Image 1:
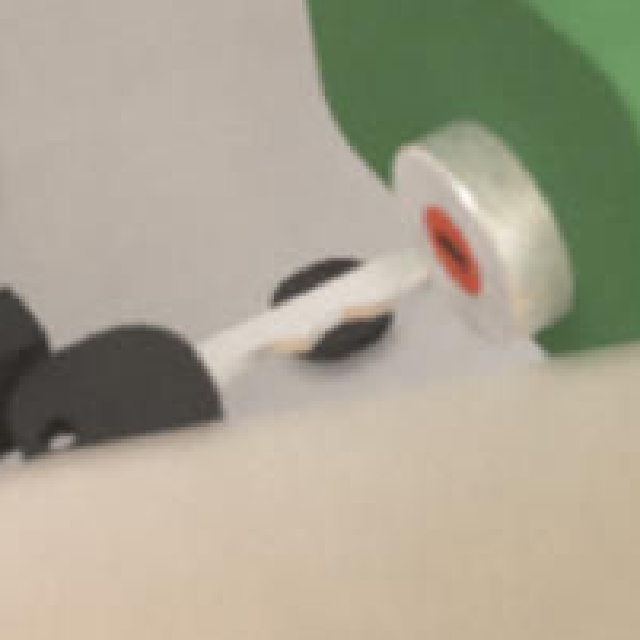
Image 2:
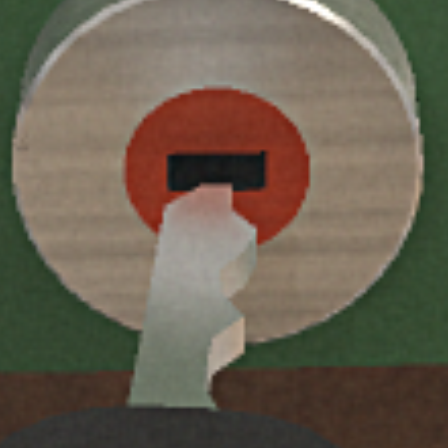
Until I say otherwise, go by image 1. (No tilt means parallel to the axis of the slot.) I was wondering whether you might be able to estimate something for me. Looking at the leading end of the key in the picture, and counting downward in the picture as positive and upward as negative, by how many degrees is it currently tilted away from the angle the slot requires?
+3°

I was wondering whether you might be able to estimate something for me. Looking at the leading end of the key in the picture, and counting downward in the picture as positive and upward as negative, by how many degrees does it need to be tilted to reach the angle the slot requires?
-3°

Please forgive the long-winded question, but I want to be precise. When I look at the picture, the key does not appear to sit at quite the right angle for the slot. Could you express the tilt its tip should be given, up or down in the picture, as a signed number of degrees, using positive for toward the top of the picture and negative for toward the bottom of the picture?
+3°

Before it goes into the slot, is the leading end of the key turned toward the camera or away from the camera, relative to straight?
toward

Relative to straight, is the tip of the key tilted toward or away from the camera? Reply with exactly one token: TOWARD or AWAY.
TOWARD
